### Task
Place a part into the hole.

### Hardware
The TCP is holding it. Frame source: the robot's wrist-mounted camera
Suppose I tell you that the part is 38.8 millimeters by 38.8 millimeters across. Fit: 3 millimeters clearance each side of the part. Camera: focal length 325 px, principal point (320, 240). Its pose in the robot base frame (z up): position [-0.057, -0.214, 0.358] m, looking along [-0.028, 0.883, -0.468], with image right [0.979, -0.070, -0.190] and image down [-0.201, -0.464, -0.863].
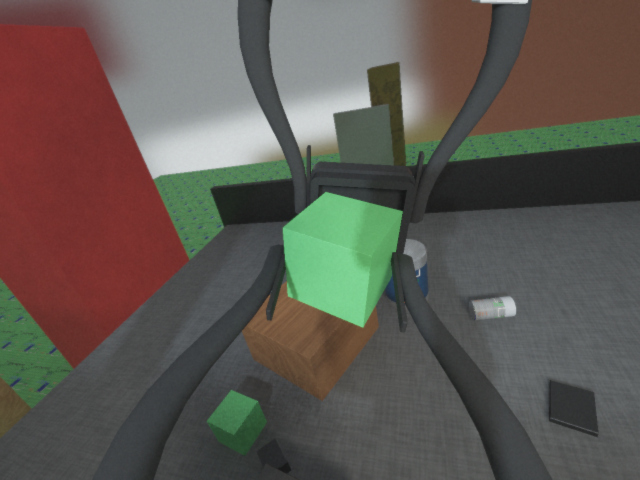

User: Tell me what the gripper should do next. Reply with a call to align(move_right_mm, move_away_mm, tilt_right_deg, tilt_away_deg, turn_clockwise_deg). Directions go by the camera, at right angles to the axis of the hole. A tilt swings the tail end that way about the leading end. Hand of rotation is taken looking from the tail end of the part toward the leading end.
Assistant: align(-0.4, 2.0, 24, -3, 0)
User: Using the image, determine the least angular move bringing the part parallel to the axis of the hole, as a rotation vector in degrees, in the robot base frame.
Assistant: [0, 0, 24]
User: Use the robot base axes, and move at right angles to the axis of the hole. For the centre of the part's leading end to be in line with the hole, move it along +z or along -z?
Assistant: -z
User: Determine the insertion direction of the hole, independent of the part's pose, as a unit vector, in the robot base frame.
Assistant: [0.16, 0.99, 0.00]
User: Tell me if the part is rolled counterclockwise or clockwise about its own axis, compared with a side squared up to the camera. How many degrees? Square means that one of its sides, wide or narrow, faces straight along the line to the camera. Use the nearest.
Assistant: counterclockwise, 27.9°
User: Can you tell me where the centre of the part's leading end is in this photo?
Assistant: (359, 235)
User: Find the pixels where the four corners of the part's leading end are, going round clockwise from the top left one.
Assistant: (325, 191), (402, 211), (391, 277), (325, 254)
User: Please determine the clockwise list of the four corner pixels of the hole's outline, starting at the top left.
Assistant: (318, 184), (407, 190), (394, 263), (316, 258)
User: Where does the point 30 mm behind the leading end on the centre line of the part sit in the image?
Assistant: (332, 268)
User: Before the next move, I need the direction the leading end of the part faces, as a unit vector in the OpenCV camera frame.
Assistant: [0.49, -0.50, 0.72]
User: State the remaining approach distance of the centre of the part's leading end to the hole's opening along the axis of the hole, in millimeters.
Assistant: 13.6 mm
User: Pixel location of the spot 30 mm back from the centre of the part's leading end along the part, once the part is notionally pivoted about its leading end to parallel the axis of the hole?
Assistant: (360, 269)
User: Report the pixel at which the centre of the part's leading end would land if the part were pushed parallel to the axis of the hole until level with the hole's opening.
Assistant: (359, 223)
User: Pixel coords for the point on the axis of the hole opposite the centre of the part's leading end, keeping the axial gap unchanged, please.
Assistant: (358, 238)
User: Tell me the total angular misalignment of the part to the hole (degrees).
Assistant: 24.3°
